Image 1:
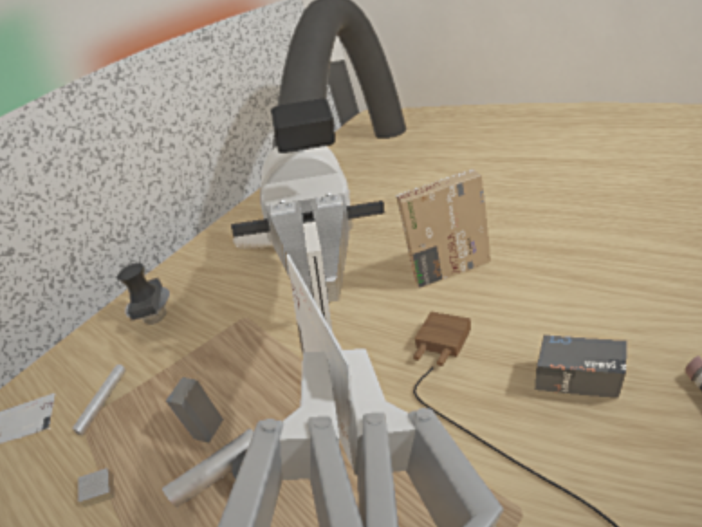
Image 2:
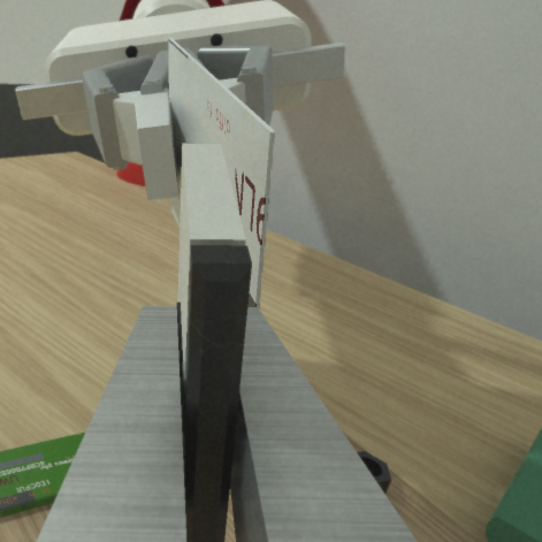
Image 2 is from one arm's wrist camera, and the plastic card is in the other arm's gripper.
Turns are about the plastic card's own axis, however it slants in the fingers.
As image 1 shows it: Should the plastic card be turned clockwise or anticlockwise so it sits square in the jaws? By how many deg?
clockwise, 6 degrees
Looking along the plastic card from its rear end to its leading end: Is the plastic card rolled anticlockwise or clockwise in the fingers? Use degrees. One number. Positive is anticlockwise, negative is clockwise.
6
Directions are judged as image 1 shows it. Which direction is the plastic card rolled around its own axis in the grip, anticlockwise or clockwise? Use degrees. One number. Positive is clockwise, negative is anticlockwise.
-6
